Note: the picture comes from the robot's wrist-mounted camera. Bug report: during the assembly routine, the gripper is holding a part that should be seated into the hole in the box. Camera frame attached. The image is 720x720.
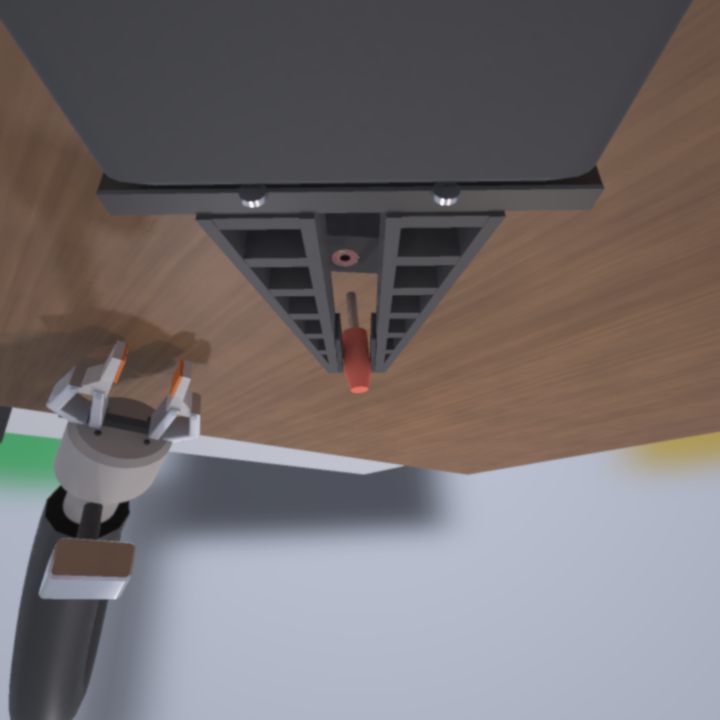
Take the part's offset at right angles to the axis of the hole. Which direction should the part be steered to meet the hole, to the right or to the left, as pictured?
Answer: It should be steered to the left.

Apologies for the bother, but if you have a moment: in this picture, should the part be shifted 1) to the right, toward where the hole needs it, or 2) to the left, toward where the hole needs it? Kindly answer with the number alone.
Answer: 2

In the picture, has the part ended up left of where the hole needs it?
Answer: No

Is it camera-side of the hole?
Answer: No.

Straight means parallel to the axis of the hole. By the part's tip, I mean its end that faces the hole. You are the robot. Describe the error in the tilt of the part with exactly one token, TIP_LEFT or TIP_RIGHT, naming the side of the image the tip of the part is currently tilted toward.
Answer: TIP_LEFT

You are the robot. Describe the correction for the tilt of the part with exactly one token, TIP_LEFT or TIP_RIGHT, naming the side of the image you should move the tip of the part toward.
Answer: TIP_RIGHT

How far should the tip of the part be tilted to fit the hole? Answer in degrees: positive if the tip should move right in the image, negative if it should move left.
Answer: +2°
